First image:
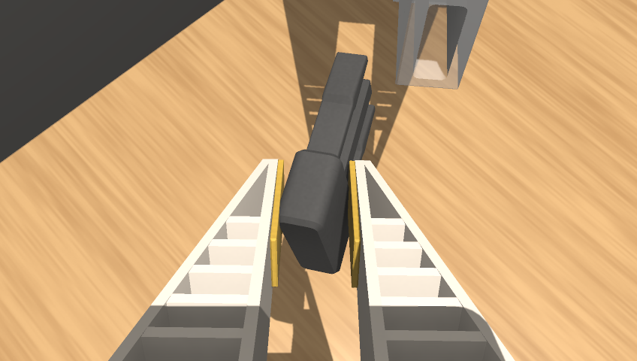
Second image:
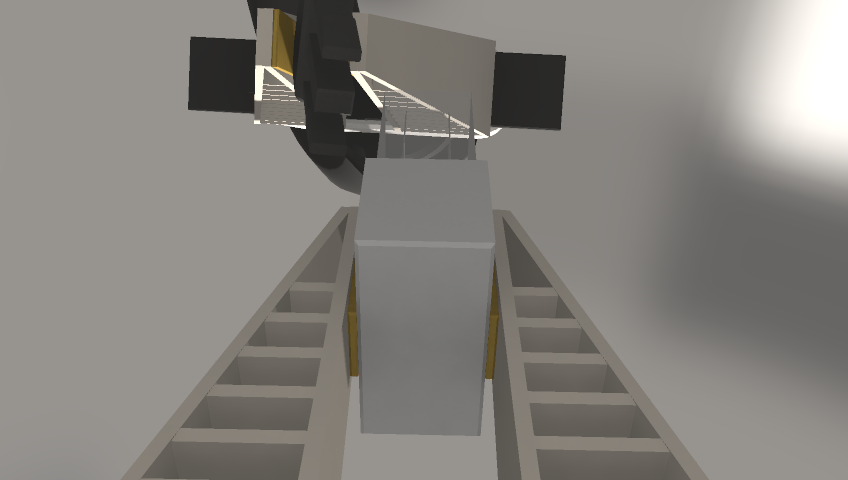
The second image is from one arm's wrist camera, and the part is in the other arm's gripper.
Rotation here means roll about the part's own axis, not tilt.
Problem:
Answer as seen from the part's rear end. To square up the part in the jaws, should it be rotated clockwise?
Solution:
Yes

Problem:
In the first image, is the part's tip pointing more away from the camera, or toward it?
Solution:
Away

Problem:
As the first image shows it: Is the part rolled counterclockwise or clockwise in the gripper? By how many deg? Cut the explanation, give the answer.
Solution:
Counterclockwise, 10°

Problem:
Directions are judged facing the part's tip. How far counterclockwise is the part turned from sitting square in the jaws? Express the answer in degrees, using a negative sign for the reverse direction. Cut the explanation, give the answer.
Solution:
-10
